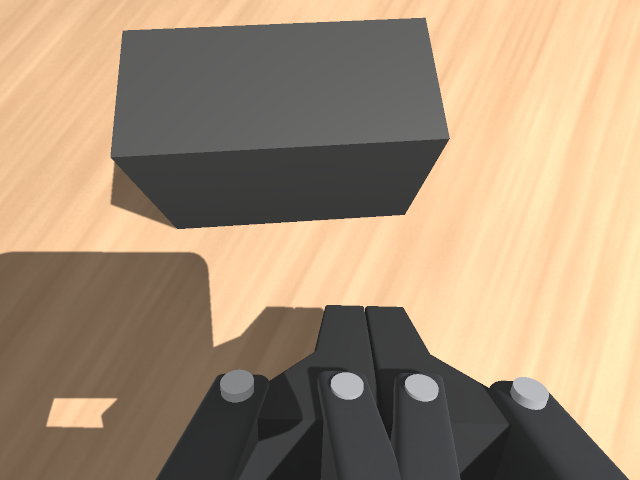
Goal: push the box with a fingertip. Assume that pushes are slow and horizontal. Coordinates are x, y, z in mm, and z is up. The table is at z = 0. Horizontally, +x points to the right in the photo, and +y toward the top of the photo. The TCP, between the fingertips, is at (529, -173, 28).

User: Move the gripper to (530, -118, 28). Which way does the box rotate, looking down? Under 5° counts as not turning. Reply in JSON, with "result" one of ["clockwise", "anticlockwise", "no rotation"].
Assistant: {"result": "anticlockwise"}

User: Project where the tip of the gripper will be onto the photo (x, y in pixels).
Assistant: (357, 125)

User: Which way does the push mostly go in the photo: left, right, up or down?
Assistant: up

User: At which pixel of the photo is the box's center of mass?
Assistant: (285, 137)

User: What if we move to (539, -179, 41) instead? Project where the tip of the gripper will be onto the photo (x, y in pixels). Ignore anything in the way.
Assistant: (432, 389)

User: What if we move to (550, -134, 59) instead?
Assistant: (503, 99)

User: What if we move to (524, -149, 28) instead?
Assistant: (334, 245)

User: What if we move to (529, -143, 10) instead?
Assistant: (349, 245)

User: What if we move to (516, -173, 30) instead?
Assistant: (298, 353)

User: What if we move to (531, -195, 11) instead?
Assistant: (365, 457)

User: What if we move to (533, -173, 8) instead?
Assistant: (368, 357)
